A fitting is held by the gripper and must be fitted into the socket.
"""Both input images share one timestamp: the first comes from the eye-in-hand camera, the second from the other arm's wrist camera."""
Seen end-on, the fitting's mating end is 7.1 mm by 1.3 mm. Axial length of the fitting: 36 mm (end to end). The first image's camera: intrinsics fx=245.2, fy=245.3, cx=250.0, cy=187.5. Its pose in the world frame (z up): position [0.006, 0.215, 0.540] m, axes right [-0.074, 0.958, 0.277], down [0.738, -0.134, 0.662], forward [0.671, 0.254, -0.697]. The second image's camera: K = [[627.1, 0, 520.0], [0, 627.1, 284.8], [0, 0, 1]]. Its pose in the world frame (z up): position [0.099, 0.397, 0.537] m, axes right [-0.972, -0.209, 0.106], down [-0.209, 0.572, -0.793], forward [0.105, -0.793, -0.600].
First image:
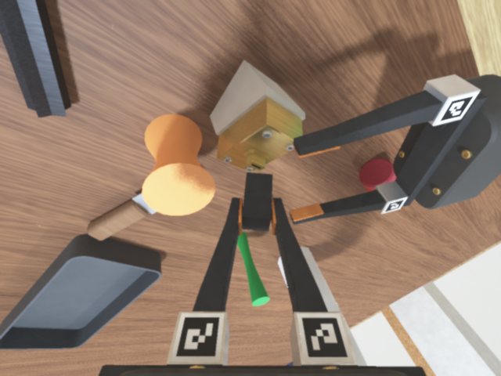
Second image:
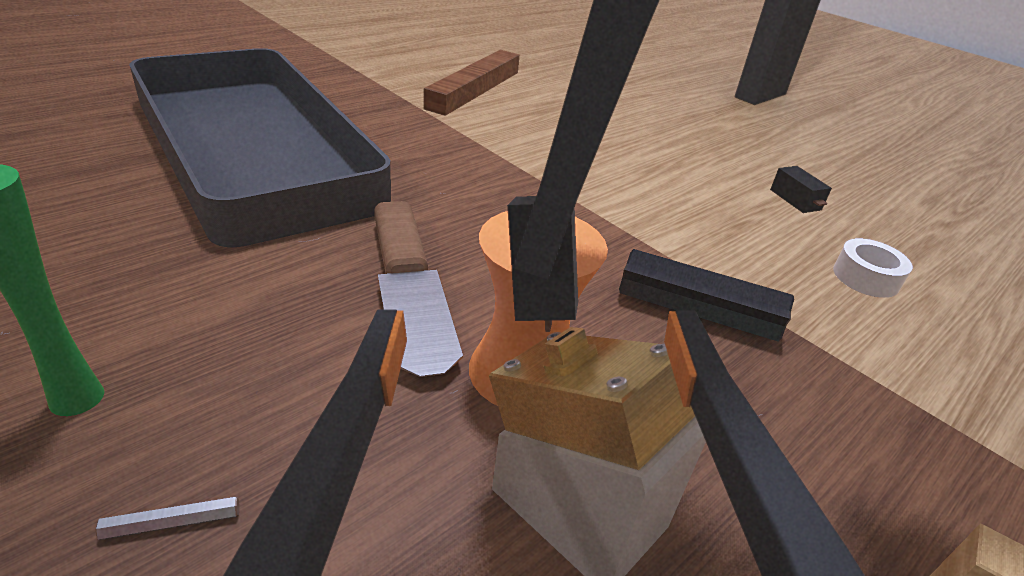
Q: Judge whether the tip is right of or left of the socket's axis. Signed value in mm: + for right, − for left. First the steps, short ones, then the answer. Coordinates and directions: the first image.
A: Tip at (259, 174), socket at (256, 166)
Gap along the axis ≈ 4.3 mm
Pushed straight in, it lands at (259, 169)
Its miss has a component of 3.5 px right
Scale that way ≈ 1.52 px/mm
Offset = 3.5 / 1.52 = 2.3 mm
Answer: 2.3
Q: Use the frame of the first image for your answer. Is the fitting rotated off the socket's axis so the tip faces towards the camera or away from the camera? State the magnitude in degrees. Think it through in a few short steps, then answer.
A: Tip at (259, 174)
30 mm back along its center line: (256, 215)
If it were straight, that would be at (258, 218)
The difference has a component of 2.8 px towards the camera
At about 0.47 px/mm, that's 2.8 / 0.47 = 6.0 mm
Its back end leans asin(6.0 / 30) = 12° that way, so its tip points away from the camera
Answer: 12° away
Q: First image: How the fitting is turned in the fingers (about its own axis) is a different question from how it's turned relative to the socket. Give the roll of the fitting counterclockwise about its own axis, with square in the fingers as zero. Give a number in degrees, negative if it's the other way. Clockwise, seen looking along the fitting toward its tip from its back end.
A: -2
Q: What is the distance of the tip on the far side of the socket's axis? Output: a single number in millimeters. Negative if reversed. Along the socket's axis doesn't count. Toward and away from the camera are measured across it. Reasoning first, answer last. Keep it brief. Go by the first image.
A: The first image: tip at (259, 174), socket at (256, 166)
The second image: tip at (548, 328), socket at (564, 336)
Let g be the gap along the axis, d the offset away from the first image's camera, and s the offset to the right in the first image
s ≈ 2.3 mm
In the first image it looks 5.4 mm out along the axis: 0.88 g + 0.47 d = 5.4
In the second image it looks -3.7 mm across the axis (right is positive): -0.99 d - 0.13 s = -3.7
Solving: g = 4.3 mm, d = 3.4 mm
Answer: 3.4
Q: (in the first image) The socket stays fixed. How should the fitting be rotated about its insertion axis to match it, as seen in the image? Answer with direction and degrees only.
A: clockwise 38 degrees
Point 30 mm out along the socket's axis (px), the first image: (254, 210)
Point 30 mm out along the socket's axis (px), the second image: (537, 236)
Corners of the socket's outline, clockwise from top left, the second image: (553, 341), (571, 330), (575, 330), (558, 342)
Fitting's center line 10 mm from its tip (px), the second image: (546, 293)
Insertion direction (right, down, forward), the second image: [0.26, 0.93, 0.27]
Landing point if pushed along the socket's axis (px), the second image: (552, 341)
